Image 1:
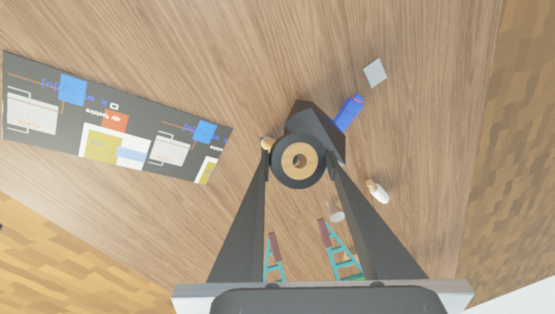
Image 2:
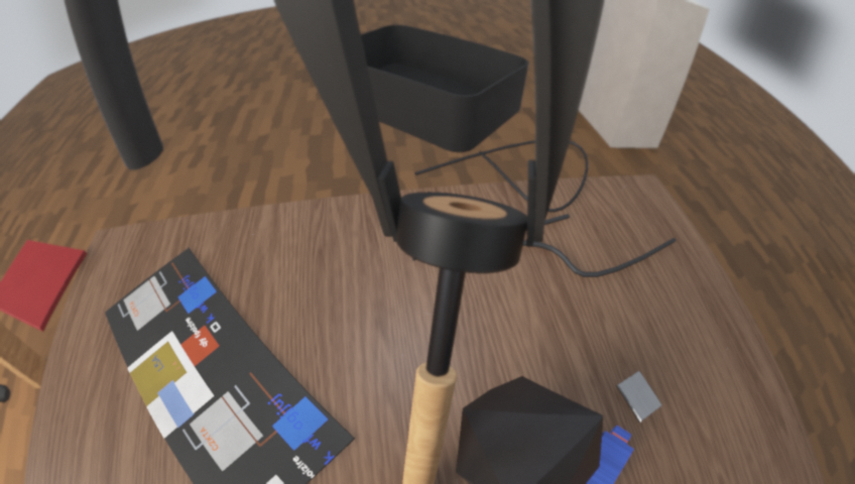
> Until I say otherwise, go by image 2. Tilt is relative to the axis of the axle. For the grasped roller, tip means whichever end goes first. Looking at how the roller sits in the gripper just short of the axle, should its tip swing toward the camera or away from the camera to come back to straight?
Its tip should swing 2° away from the camera.
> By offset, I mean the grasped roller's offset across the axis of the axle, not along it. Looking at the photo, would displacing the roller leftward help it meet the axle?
Yes
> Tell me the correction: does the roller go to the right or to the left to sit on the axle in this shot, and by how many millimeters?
To the left, 0.8 millimeters
